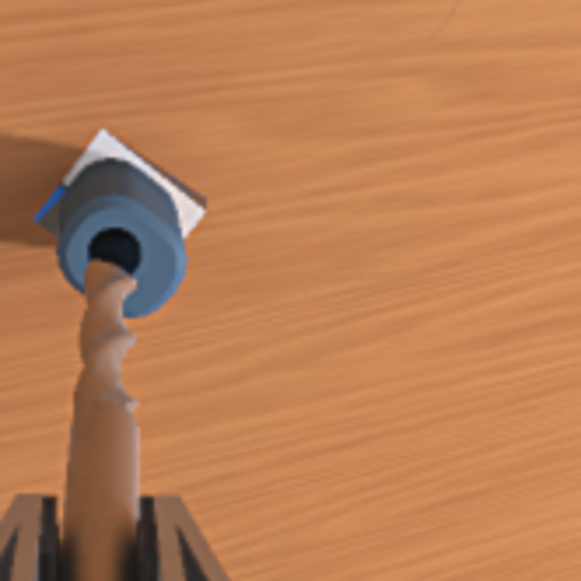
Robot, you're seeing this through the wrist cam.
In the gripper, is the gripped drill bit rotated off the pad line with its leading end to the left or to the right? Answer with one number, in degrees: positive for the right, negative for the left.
1
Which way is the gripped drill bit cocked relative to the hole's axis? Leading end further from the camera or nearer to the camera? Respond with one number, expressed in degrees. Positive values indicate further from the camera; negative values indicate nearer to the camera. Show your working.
If it were straight, the gripped drill bit would be seen about 18° from end-on
It's seen about 21° from end-on
Its tail end leans 21 - 18 = 3° further from the camera, so its leading end points nearer to the camera
Answer: -3
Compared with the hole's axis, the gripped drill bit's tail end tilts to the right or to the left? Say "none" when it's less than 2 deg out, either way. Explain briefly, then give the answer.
Leading end at (110, 276)
50 mm back along its center line: (105, 402)
If it were straight, that would be at (113, 384)
The difference has a component of 9.2 px to the left
At about 6.88 px/mm, that's 9.2 / 6.88 = 1.3 mm
Its tail end leans asin(1.3 / 50) = 1° that way, so its leading end points to the right
Answer: none
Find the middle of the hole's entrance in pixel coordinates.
(114, 254)
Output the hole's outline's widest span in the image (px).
55
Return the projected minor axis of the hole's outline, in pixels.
53
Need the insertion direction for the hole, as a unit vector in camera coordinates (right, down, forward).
[-0.06, -0.47, 0.88]
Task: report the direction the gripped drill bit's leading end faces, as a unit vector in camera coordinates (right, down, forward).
[-0.04, -0.52, 0.85]
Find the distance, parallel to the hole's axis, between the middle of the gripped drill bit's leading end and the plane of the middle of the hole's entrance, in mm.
17.4 mm
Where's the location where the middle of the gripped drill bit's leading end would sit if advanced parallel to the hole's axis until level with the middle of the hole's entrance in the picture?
(110, 247)
